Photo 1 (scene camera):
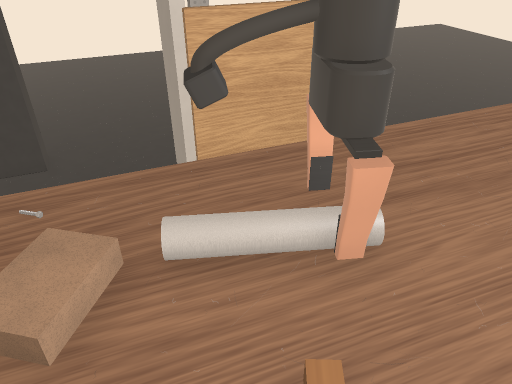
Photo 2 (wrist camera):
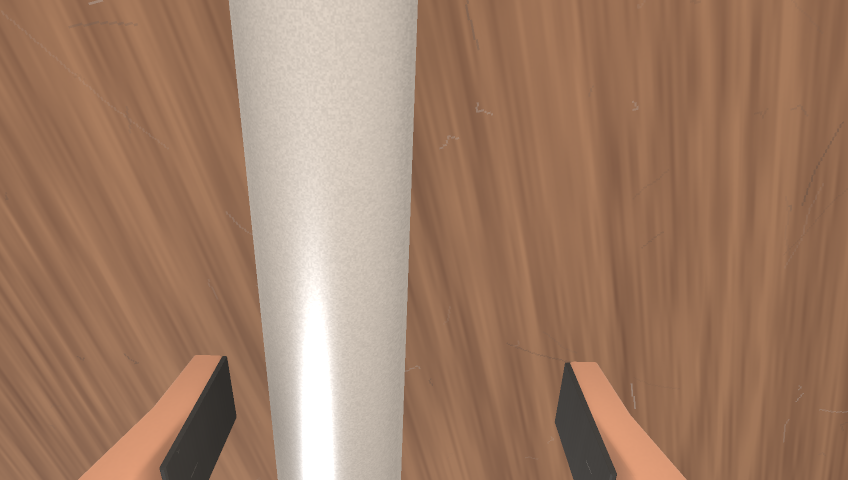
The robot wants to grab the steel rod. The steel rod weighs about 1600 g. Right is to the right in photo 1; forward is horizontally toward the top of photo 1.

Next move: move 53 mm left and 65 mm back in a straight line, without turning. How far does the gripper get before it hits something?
About 64 mm
